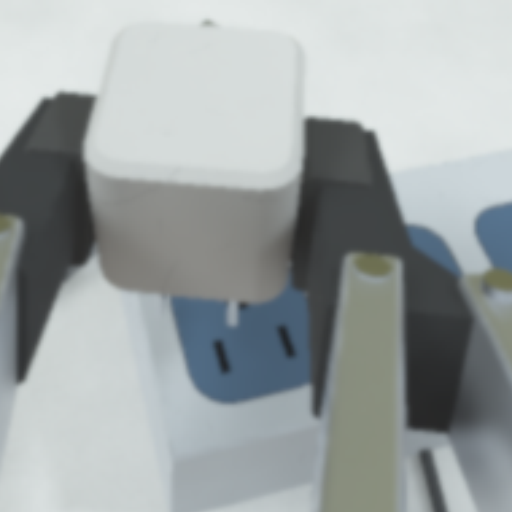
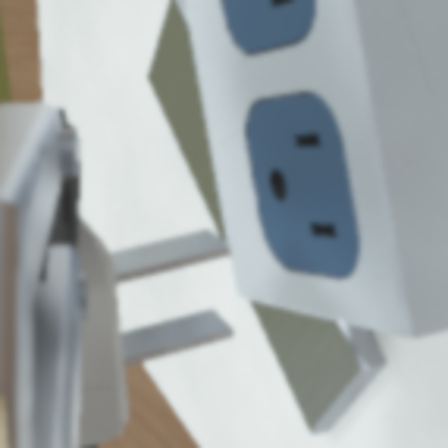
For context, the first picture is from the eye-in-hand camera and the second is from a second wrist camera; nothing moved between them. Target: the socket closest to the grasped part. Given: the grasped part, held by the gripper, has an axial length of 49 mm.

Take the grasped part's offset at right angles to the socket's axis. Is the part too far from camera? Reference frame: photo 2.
Yes
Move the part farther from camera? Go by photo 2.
No
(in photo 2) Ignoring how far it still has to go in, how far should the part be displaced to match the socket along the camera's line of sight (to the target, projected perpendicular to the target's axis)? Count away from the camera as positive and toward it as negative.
-3.4 mm
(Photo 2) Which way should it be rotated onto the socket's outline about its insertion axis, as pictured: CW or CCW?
CCW
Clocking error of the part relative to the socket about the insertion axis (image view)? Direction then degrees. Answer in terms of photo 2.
CW 21 deg
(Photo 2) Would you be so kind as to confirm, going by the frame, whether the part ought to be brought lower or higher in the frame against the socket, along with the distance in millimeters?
Higher, 8.7 mm
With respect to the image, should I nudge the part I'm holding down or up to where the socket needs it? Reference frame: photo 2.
up
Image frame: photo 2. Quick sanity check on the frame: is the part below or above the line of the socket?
Below
